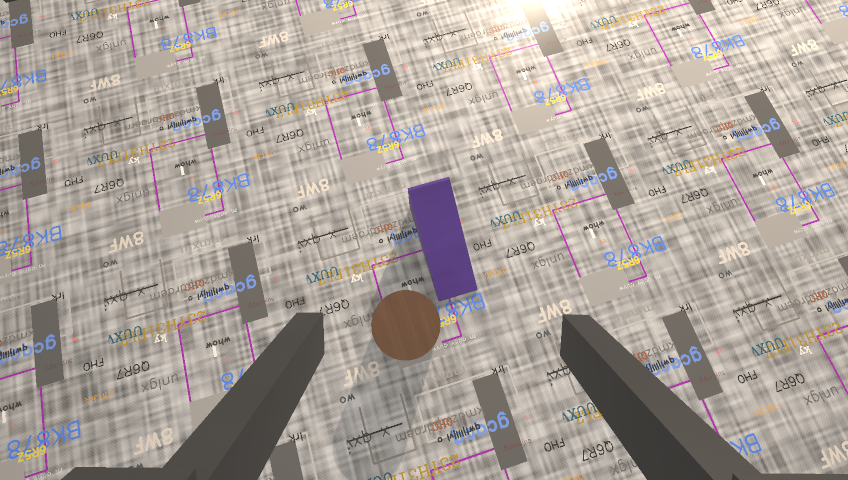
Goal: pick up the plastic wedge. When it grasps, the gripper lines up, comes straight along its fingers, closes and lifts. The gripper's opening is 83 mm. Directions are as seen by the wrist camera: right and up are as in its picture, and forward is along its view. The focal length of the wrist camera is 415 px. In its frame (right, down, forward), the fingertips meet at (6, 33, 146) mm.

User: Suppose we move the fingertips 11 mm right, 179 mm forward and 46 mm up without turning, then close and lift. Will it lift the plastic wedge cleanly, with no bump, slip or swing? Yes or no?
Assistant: Yes
